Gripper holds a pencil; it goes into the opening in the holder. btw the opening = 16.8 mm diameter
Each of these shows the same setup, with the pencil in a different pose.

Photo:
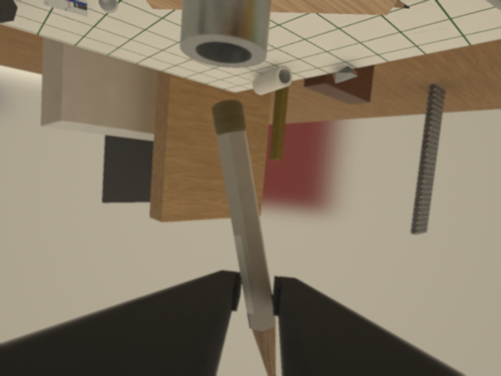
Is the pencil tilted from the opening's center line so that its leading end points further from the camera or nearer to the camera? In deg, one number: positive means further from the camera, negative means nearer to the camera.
1

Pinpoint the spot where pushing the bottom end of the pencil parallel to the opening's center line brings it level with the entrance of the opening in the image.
(229, 65)

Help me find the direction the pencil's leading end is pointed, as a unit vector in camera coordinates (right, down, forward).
[-0.16, -0.98, -0.08]

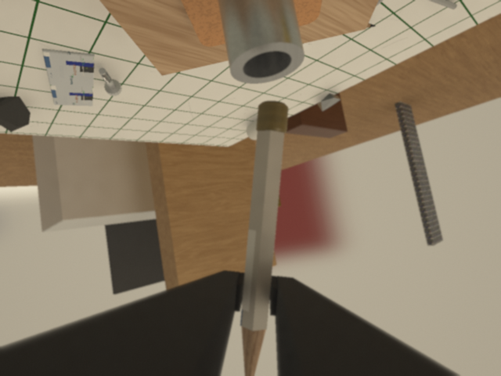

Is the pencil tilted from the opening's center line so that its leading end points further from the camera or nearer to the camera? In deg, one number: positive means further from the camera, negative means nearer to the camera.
-4

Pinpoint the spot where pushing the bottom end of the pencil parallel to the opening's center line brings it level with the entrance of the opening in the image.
(267, 71)

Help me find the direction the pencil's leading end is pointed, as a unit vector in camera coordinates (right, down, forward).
[0.09, -1.00, 0.00]

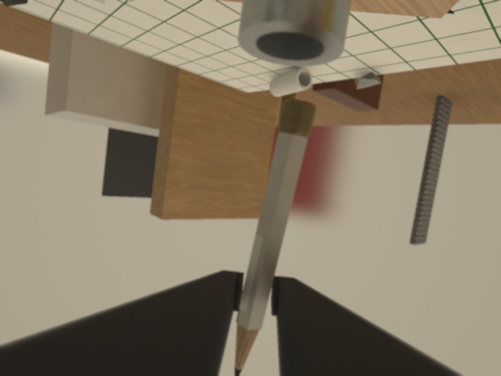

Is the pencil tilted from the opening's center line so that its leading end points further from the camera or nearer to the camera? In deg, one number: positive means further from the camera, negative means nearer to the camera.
-6

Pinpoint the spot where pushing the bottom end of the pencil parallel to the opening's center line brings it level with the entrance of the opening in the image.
(304, 76)

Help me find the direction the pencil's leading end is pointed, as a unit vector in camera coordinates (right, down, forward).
[0.20, -0.96, -0.18]

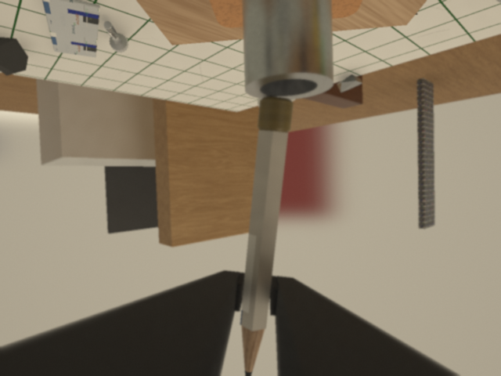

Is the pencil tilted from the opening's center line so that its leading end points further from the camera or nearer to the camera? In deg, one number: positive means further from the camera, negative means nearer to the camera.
-6

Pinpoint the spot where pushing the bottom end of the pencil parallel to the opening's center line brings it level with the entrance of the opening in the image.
(276, 95)

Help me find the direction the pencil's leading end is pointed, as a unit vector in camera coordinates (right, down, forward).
[0.09, -0.98, -0.16]

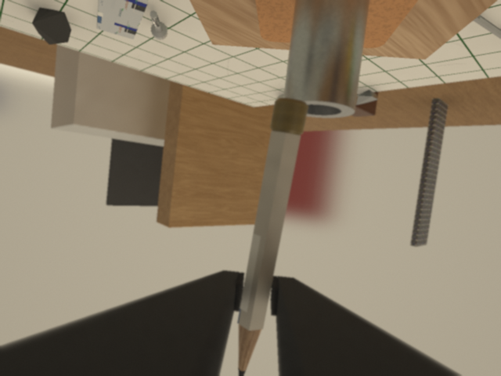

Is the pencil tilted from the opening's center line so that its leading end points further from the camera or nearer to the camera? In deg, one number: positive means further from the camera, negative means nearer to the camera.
-6

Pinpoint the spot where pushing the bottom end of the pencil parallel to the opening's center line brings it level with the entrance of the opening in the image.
(292, 96)

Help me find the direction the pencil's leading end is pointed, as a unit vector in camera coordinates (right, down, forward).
[0.16, -0.97, -0.17]

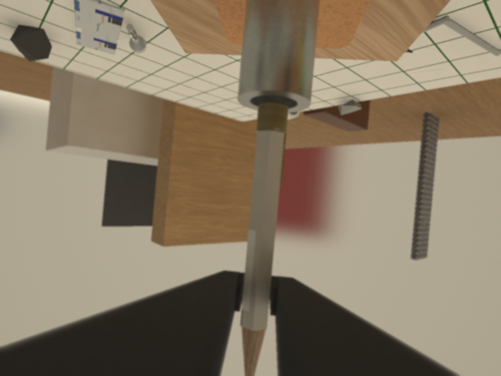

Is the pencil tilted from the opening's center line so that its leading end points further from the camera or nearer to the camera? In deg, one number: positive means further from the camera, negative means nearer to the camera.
0

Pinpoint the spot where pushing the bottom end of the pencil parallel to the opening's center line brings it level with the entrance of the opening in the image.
(273, 102)

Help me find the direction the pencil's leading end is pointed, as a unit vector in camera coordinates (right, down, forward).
[0.09, -1.00, 0.00]

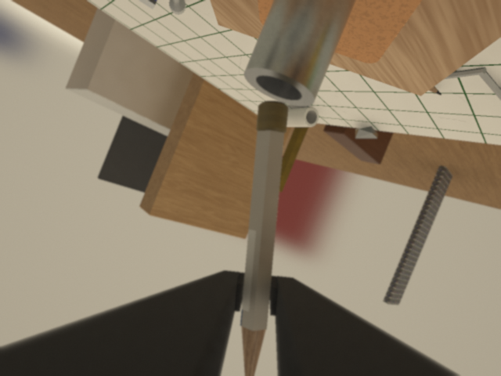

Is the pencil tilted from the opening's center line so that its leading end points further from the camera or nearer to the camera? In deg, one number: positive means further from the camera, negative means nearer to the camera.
1

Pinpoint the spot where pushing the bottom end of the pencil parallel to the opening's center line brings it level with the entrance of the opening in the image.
(278, 92)

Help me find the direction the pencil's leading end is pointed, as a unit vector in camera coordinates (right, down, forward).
[0.09, -1.00, 0.00]

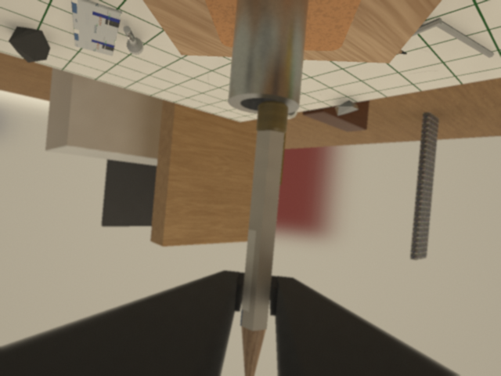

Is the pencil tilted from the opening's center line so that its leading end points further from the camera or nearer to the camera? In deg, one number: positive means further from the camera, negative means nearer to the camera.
0

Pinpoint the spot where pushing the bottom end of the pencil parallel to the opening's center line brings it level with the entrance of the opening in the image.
(273, 103)

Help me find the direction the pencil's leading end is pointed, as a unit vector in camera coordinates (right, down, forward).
[0.09, -1.00, 0.00]
